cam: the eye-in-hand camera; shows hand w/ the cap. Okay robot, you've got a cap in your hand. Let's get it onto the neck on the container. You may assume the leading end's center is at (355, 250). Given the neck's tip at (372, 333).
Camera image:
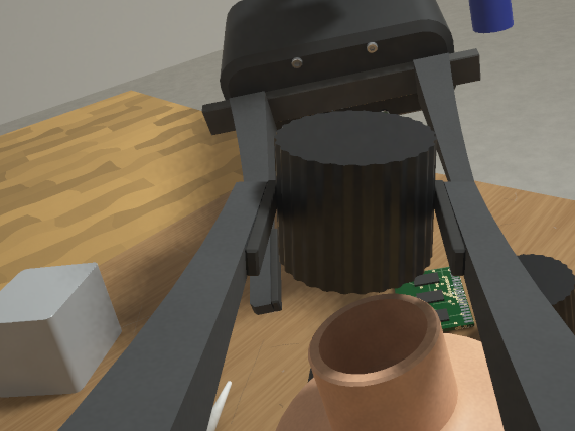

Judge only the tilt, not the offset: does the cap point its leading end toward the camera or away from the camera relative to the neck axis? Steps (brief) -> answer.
If it were straight, the cap would be seen about 62° from end-on
It's seen about 60° from end-on
Its tail end leans 62 - 60 = 2° toward the camera, so its leading end points away from the camera
Answer: away

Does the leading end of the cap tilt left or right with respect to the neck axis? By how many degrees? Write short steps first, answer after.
Leading end at (355, 250)
20 mm back along its center line: (355, 170)
If it were straight, that would be at (332, 172)
The difference has a component of 22.9 px right
At about 4.49 px/mm, that's 22.9 / 4.49 = 5.1 mm
Its tail end leans asin(5.1 / 20) = 15° that way, so its leading end points left
Answer: 15° left

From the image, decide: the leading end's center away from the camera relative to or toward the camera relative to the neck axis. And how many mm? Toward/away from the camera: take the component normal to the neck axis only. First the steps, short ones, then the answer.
Leading end at (355, 250), neck at (372, 333)
Gap along the axis ≈ 15.1 mm
Pushed straight on, it lands at (371, 305)
Its miss has a component of 27.1 px away from the camera
Scale that way ≈ 2.57 px/mm
Offset = 27.1 / 2.57 = 10.5 mm
Answer: 10.5 mm away
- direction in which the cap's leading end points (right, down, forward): [0.00, 0.96, 0.29]
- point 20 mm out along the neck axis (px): (349, 255)
